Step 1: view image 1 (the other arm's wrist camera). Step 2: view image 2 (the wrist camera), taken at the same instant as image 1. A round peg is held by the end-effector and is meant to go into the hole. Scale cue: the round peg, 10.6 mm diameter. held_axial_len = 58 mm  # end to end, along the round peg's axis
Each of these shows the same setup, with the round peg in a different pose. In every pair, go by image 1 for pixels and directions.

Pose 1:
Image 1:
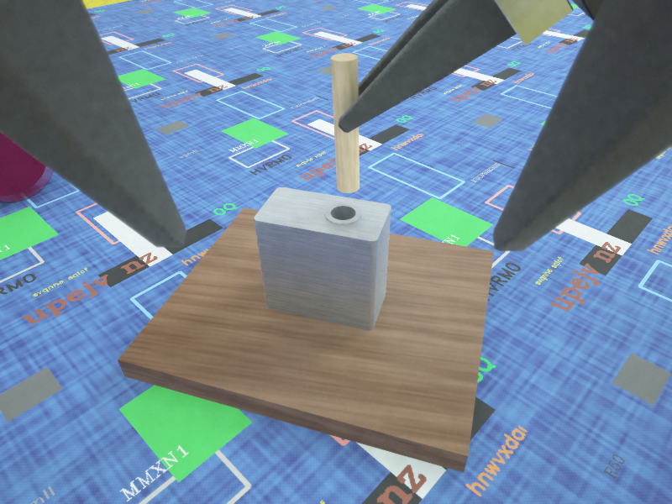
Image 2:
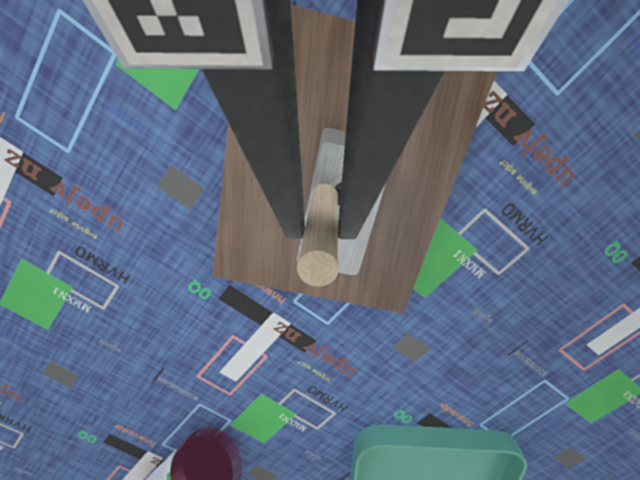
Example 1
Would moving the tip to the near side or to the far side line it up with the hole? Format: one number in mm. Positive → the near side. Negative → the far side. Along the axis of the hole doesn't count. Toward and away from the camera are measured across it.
8.8

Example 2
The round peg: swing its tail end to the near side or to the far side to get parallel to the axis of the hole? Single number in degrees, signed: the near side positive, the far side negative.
2

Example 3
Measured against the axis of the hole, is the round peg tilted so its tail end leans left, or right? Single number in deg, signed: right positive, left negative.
-2
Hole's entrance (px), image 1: [343, 212]
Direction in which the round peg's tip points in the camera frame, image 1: [0.04, 0.80, 0.60]

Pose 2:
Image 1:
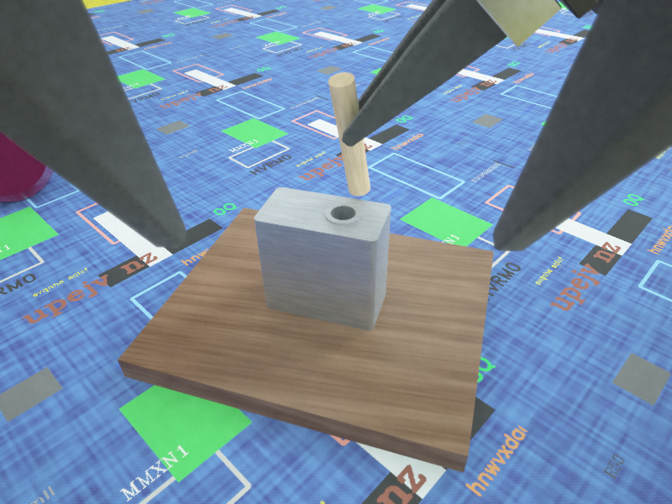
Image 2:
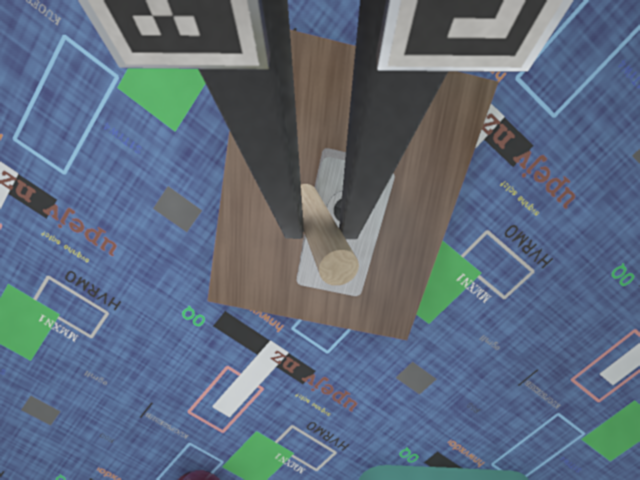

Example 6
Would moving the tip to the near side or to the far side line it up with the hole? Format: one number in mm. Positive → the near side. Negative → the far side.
17.1

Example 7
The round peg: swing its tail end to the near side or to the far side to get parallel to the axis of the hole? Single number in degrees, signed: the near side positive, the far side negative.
-11

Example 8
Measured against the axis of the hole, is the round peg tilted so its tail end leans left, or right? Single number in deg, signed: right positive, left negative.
-8
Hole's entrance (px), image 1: [343, 212]
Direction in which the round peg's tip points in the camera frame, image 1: [0.16, 0.65, 0.75]

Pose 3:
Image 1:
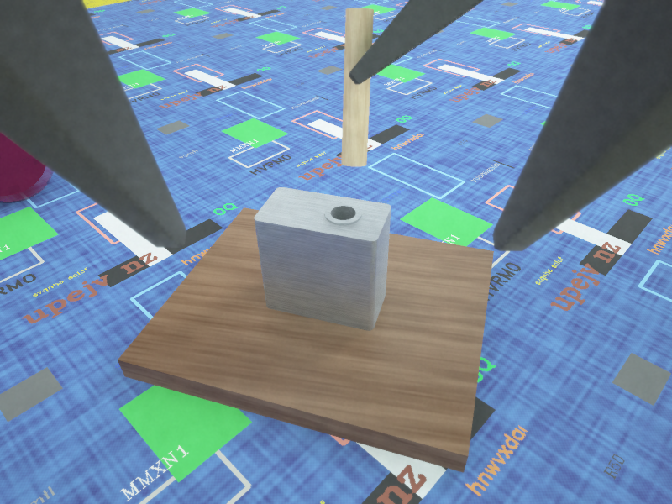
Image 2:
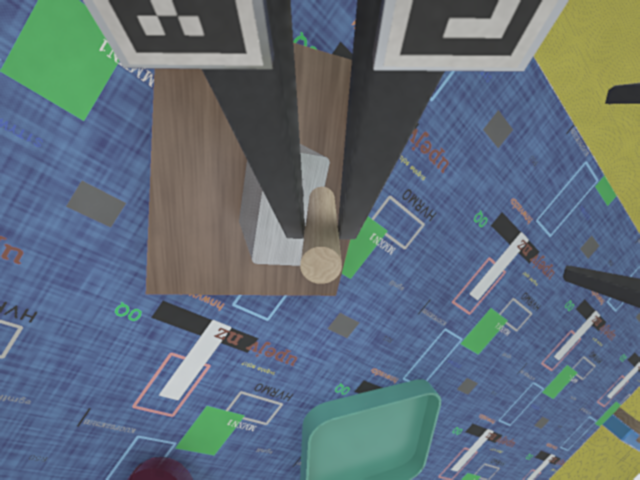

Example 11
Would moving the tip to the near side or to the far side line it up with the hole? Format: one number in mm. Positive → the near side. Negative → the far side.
-5.5

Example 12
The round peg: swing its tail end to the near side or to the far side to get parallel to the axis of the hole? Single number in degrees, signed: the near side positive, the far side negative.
19

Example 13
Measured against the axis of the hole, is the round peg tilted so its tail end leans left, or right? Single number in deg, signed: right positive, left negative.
2
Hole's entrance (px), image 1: [343, 212]
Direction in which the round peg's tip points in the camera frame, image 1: [-0.03, 0.94, 0.33]

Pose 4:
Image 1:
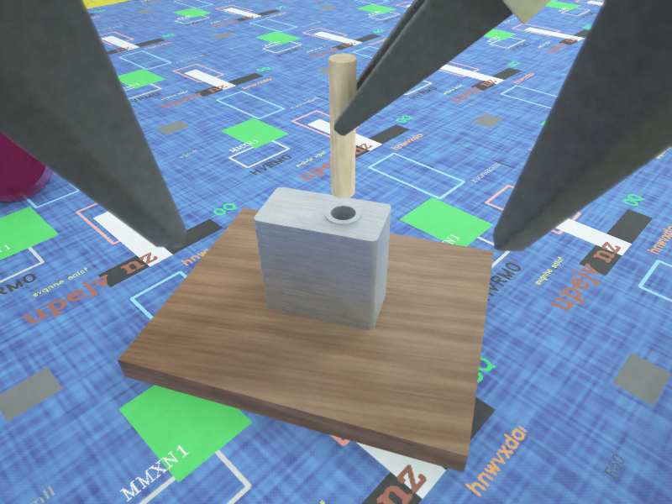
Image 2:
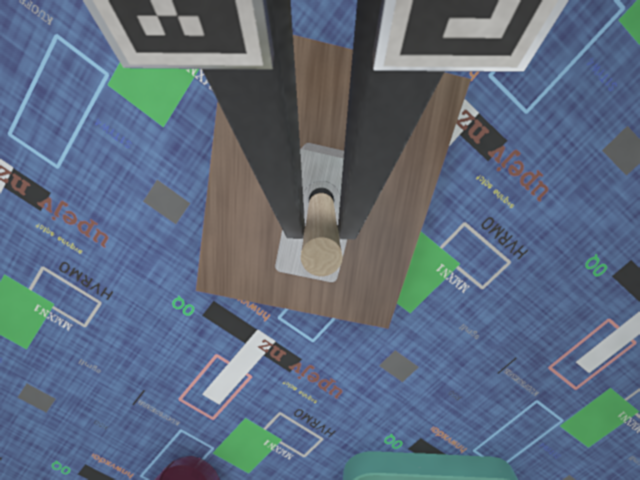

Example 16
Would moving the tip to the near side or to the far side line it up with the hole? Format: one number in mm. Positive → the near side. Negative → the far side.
0.0

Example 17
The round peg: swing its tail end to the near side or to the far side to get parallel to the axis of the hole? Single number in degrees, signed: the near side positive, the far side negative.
0

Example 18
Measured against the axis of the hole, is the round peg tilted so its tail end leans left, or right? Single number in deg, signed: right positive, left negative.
0
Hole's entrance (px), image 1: [343, 212]
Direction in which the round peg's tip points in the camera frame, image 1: [0.01, 0.78, 0.63]
